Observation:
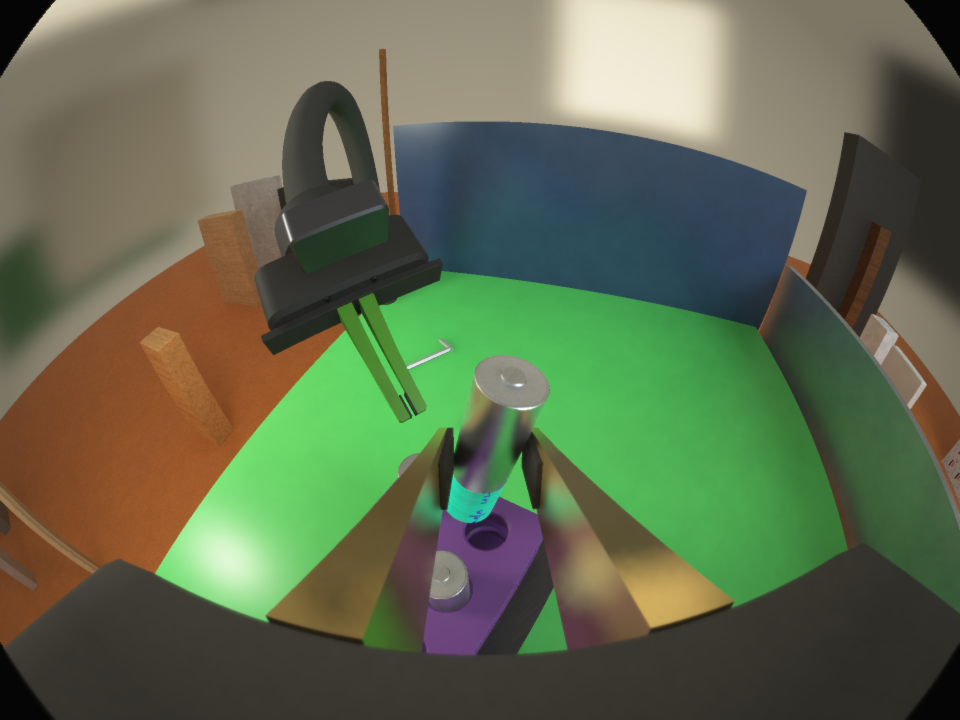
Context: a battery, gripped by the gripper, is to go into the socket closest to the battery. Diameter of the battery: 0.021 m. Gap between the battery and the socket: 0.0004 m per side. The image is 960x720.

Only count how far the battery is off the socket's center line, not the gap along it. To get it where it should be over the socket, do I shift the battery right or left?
right
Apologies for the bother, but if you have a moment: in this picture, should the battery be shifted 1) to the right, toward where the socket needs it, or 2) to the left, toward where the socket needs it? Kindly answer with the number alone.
1
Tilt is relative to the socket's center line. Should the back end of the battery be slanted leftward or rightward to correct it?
It should be slanted leftward.
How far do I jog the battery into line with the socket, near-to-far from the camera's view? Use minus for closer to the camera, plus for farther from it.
+0.9 mm
